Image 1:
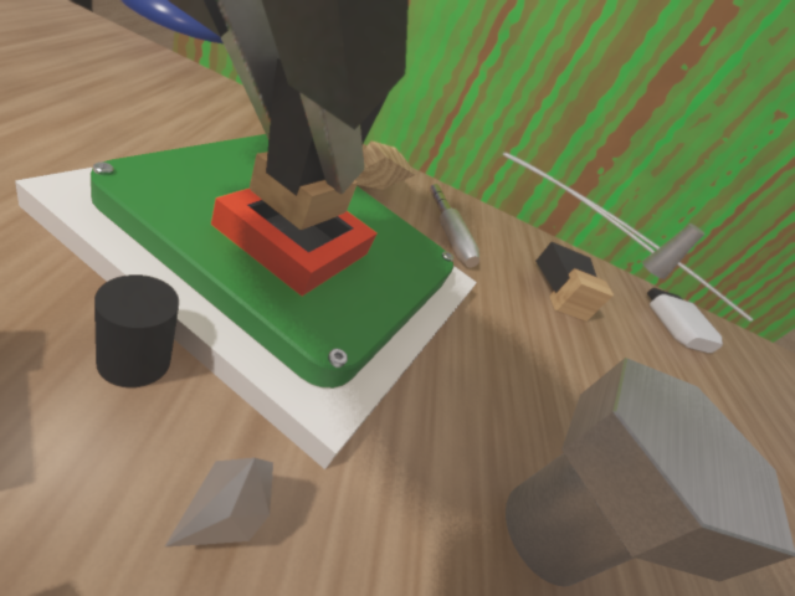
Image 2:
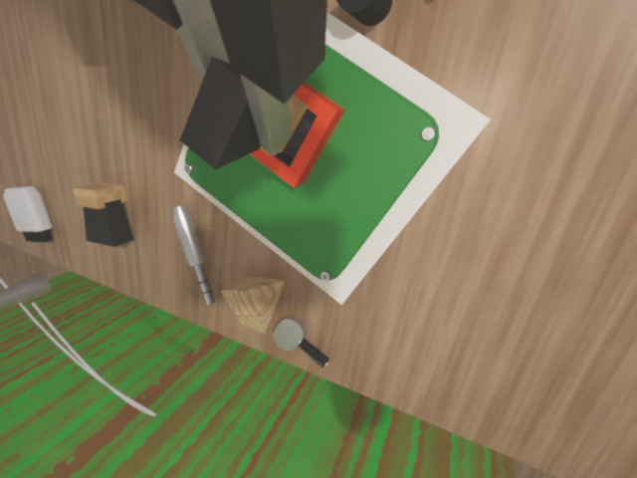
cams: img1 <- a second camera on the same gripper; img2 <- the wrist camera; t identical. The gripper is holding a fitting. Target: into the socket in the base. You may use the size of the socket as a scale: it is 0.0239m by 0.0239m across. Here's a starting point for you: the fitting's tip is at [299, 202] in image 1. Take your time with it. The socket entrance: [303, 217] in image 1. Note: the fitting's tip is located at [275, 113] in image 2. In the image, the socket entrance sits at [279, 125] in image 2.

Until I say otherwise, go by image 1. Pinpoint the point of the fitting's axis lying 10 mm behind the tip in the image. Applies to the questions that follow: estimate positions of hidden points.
[307, 174]
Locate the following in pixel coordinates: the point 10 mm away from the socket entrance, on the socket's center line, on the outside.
[312, 191]
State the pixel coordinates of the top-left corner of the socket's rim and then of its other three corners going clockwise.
[249, 205], [299, 188], [351, 227], [308, 250]
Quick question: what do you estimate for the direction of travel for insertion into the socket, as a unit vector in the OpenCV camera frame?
[-0.41, 0.68, 0.60]
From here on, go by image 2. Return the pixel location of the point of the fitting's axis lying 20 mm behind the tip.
[247, 114]
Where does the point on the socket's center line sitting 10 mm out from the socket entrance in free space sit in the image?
[267, 126]
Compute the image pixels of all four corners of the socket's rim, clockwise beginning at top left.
[269, 83], [314, 116], [288, 165], [247, 134]
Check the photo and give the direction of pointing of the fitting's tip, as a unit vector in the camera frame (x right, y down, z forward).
[0.37, -0.34, 0.87]
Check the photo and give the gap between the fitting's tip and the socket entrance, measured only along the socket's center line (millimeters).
8
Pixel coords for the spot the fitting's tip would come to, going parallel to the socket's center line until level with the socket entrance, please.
[284, 113]
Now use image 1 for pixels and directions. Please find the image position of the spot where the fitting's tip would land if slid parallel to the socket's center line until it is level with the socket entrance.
[292, 222]
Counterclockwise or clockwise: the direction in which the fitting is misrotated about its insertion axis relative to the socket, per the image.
clockwise
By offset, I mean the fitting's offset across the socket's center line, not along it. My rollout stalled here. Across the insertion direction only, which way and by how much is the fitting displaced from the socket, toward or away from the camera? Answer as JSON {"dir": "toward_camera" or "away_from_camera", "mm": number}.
{"dir": "toward_camera", "mm": 5}
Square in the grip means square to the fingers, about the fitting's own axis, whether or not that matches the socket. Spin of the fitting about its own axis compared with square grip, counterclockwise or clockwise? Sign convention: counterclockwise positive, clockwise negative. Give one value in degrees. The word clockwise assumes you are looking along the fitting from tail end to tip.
-3.9
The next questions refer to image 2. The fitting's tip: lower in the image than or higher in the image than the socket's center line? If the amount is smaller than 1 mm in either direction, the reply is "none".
Higher
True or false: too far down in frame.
False
